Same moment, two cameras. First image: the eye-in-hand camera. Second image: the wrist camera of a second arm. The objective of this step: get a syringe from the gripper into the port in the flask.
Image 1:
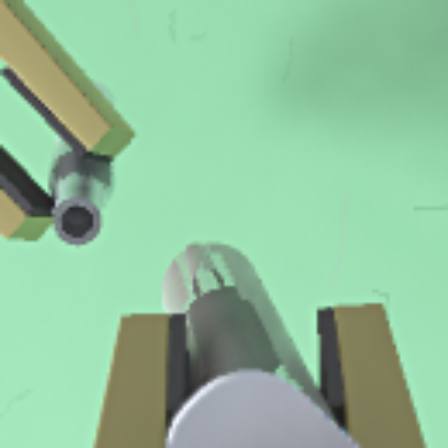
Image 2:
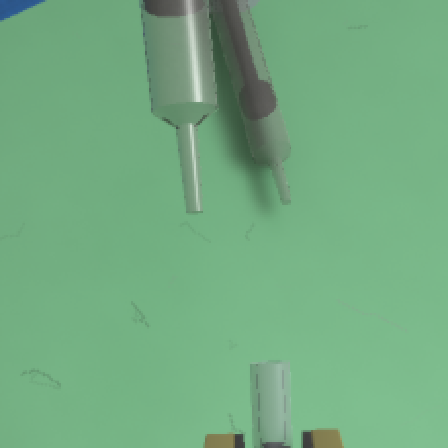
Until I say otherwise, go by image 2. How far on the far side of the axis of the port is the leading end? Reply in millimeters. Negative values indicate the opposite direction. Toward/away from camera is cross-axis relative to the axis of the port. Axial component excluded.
12.0
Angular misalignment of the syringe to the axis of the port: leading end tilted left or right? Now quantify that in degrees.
Right, 2°
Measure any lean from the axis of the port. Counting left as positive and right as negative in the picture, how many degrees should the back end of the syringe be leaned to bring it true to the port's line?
-2°
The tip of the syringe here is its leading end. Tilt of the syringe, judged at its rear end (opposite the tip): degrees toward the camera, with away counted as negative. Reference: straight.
-3°
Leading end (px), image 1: [195, 254]
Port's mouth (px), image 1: [77, 221]
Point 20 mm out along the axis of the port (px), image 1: [73, 252]
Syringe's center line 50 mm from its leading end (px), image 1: [239, 362]
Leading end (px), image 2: [194, 212]
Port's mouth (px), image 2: [269, 362]
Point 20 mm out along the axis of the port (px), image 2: [265, 258]
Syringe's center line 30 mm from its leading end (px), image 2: [179, 54]
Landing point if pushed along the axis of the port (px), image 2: [203, 361]
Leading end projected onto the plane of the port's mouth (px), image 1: [188, 208]
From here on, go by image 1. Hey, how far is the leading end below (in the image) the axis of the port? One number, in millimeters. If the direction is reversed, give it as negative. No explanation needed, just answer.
-2.0
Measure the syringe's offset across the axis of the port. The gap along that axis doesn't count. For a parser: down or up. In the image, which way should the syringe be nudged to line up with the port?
down
